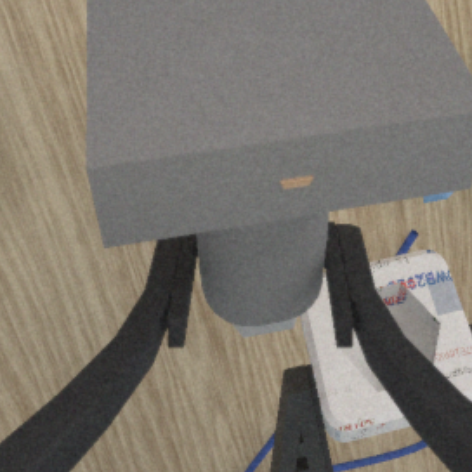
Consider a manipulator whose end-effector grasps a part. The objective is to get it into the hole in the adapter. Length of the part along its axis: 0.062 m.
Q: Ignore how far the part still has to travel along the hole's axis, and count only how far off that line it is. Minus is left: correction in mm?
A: 22.2 mm
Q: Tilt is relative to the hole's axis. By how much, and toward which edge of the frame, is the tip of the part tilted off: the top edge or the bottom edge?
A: 15° toward the bottom edge
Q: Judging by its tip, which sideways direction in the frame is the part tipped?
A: Left
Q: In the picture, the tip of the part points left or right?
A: left
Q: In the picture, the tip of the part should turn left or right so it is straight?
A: right
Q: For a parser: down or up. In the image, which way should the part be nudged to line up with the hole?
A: down
